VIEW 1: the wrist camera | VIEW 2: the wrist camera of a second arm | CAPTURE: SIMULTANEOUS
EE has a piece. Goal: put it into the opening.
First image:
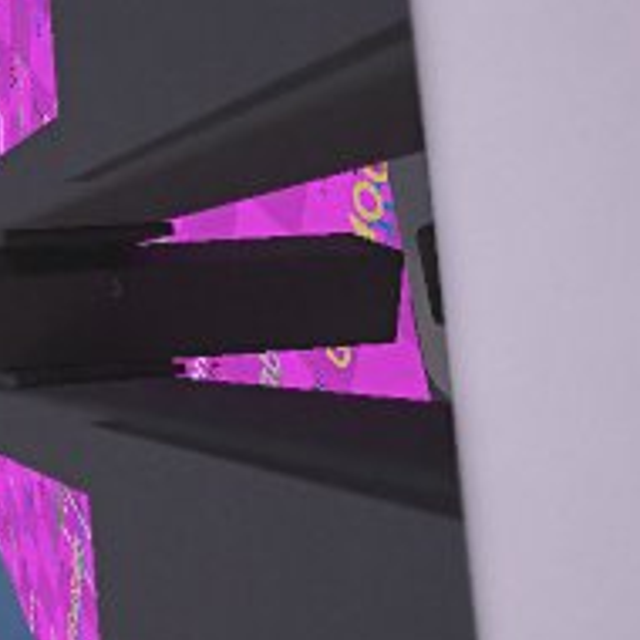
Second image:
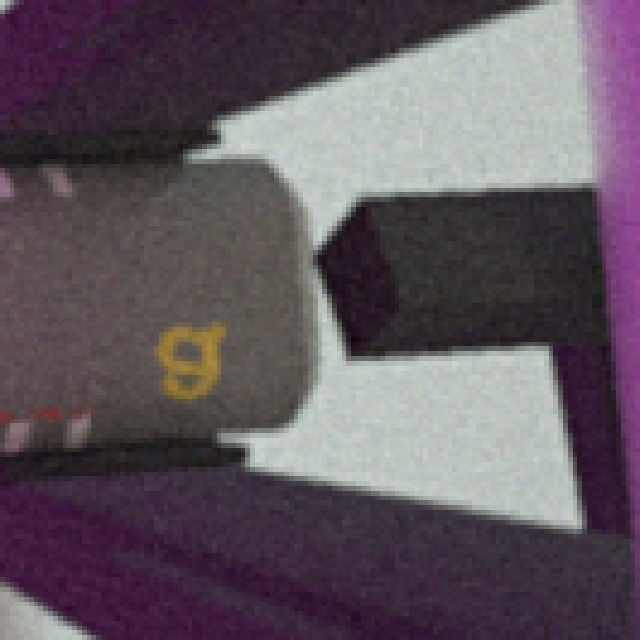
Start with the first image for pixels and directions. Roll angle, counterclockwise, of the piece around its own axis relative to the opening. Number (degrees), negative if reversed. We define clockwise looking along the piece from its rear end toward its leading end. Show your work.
Across its leading end, its midline runs from [367, 330] to [375, 240]
Matched to the opening, that would run from [380, 332] to [362, 241]
So it's rolled about 26° clockwise
Answer: -26
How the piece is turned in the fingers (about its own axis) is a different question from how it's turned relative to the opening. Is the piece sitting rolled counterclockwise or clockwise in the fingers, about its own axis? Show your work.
Across its leading end, its midline runs from [367, 330] to [375, 240]
Square in the fingers, that would run from [375, 332] to [366, 239]
So it's rolled about 18° clockwise
Answer: clockwise
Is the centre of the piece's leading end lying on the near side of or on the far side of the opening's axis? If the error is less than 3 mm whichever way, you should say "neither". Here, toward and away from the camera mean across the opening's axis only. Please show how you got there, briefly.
The first image: leading end at [371, 286], opening at [457, 267]
The second image: leading end at [355, 279], opening at [236, 304]
Let g be the gap along the axis, d the offset away from the first image's camera, and s the offset downward in the first image
s ≈ 1.6 mm
In the first image it looks 8.8 mm out along the axis: 0.8 g + 0.6 d = 8.8
In the second image it looks -1.4 mm across the axis (down is positive): -0.99 d - 0.15 s = -1.4
Solving: g = 10.1 mm, d = 1.2 mm
Answer: neither
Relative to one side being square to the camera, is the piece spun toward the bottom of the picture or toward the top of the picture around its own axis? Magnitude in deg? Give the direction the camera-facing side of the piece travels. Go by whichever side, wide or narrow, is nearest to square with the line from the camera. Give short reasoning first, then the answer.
Across its leading end, its midline runs from [367, 330] to [375, 240]
Square to the camera, that would run from [375, 332] to [366, 239]
So it's rolled about 17° toward the bottom of the picture
Answer: down, 17°
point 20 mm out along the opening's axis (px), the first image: [294, 277]
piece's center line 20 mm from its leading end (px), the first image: [206, 296]
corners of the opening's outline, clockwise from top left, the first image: [414, 228], [482, 201], [506, 310], [434, 327]
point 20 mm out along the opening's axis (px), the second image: [455, 290]
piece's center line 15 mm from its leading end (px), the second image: [517, 269]
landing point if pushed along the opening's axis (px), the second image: [242, 286]
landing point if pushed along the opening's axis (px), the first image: [451, 281]
